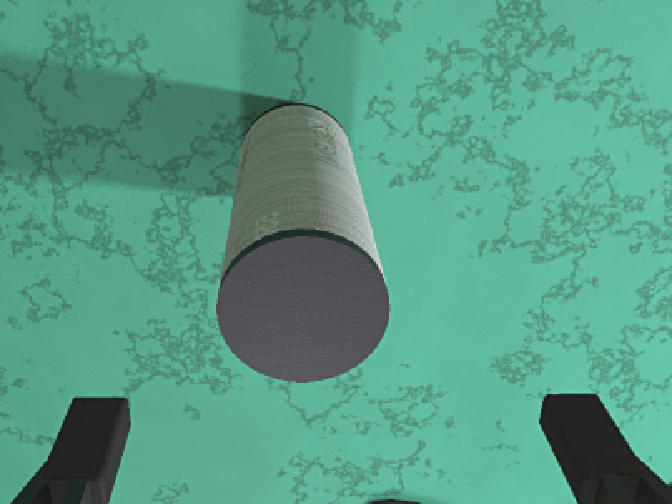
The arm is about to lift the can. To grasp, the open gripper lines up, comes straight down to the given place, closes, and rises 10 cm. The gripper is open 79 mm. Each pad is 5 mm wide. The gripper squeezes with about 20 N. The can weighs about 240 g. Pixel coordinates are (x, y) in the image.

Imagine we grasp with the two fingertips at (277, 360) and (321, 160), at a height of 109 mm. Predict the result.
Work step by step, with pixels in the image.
Way in: clear.
The fingers overlap it by 25 mm from their tips.
Width at the pads: 52 mm
Once gripped, the pads press on it head-on.
Weight: about 240 g
Center of mass: (298, 215), 2 mm horizontally from the middle of where it's gripped
The pads can hold that.
Answer: It's held firmly, and lifts cleanly.
